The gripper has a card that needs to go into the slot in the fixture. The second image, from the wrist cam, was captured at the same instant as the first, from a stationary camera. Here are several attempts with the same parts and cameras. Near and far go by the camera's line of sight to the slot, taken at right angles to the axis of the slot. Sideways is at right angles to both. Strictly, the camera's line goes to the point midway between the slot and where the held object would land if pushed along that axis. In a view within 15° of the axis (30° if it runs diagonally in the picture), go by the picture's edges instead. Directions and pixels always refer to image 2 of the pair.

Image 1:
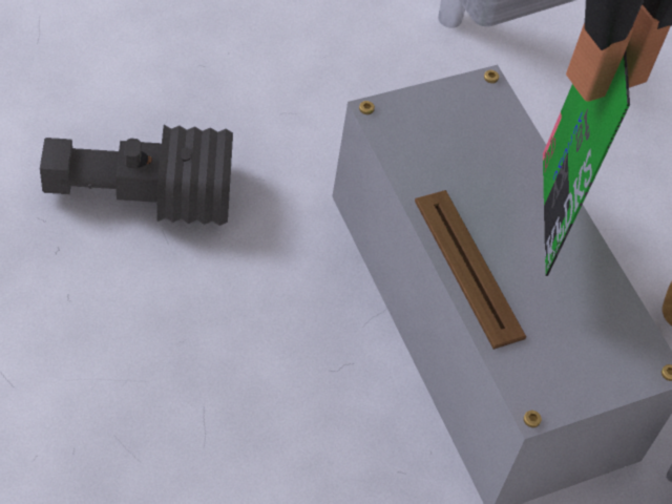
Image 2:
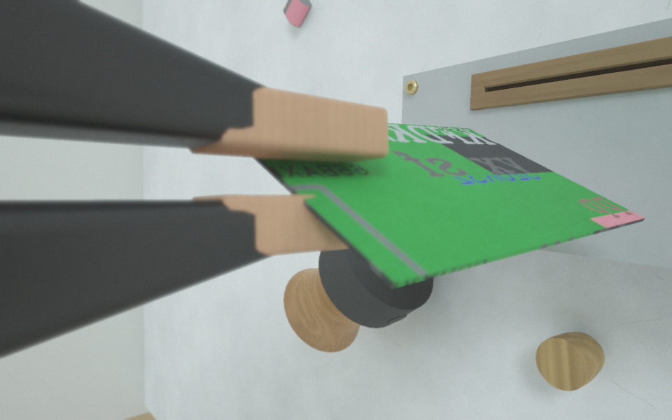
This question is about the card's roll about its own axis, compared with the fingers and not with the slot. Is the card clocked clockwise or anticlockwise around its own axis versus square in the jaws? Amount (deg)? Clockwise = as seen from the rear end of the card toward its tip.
31° clockwise
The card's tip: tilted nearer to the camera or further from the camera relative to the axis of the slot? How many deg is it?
1° further
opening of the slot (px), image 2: (565, 77)
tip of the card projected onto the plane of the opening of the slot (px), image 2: (569, 170)
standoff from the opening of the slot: 15.3 mm

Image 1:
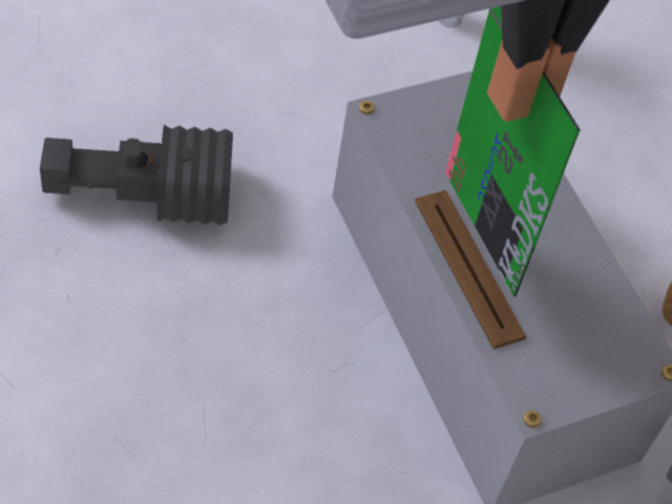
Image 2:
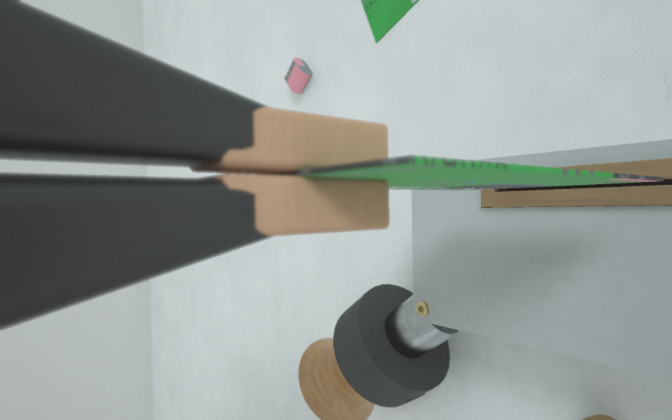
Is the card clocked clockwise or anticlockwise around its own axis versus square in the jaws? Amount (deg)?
0°
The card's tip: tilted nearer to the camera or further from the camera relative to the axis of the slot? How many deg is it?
0°
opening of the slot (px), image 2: (575, 186)
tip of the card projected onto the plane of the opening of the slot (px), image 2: (575, 186)
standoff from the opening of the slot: 19.0 mm

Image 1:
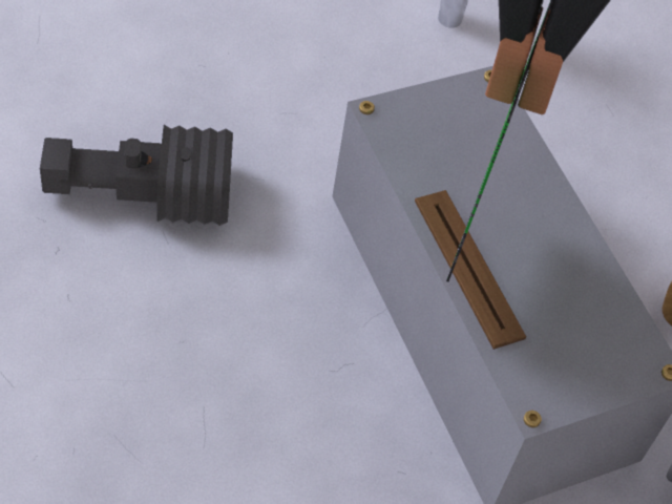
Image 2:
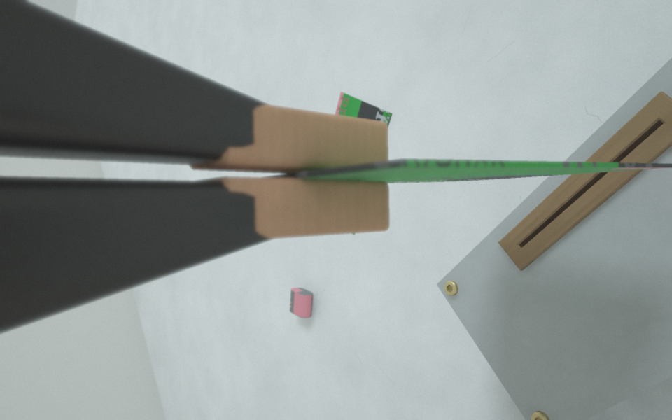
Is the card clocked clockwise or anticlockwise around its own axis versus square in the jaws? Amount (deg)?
0°
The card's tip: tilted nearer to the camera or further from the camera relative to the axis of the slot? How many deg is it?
1° nearer
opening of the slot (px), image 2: (581, 191)
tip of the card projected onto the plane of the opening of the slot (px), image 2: (587, 176)
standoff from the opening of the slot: 22.6 mm

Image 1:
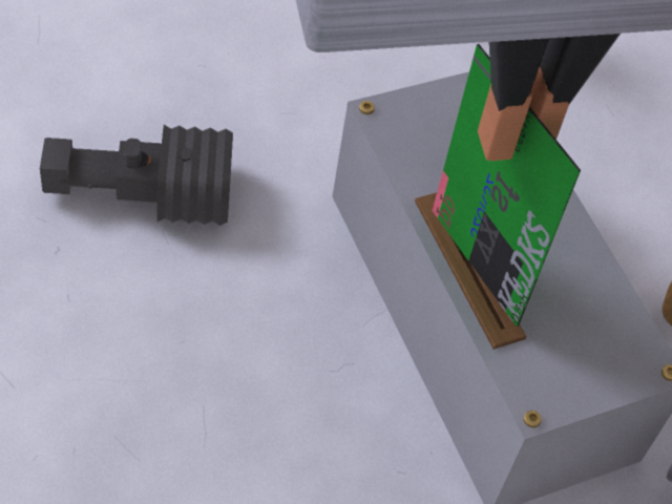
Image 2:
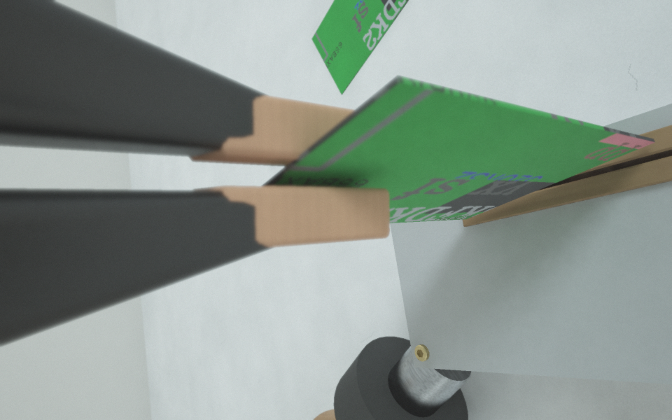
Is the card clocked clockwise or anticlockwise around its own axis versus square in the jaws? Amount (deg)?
20° anticlockwise
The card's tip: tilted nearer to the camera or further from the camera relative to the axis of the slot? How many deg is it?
0°
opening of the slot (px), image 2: (558, 182)
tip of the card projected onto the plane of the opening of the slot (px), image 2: (549, 185)
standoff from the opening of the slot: 2.0 mm
